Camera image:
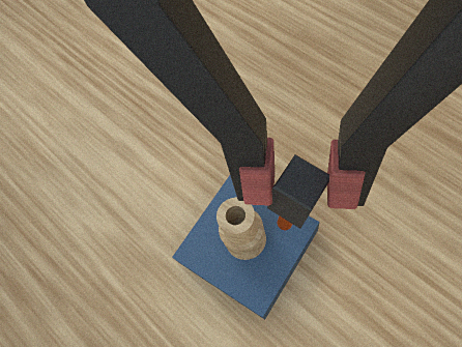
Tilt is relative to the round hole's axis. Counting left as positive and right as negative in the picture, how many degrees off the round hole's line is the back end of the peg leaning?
-8°
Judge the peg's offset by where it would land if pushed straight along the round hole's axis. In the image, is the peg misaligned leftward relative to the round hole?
No
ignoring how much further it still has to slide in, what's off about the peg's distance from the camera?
it's too close
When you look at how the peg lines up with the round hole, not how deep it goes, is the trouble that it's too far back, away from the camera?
No
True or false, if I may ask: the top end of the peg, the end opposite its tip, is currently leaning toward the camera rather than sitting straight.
True
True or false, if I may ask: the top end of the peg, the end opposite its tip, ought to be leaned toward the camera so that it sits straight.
False
